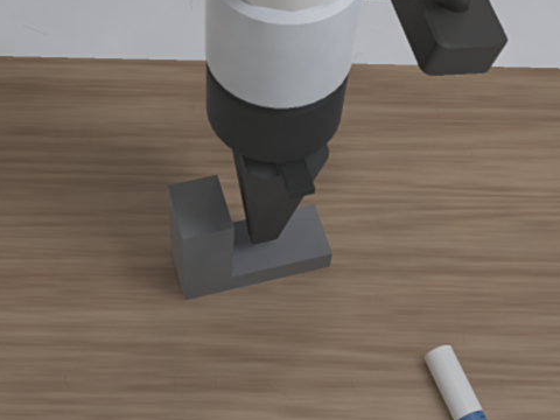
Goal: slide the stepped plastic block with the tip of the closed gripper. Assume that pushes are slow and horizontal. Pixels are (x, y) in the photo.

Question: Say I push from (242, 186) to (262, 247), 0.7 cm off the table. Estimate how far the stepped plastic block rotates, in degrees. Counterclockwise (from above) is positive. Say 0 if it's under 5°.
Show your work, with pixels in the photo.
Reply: In the photo, it goes mostly down.
The center of mass is at (225, 241). Projected to the push's height, it's at (224, 258).
The push's line passes right of the center of mass.
Pushing down, right of the center of mass, turns it clockwise.
Answer: -27
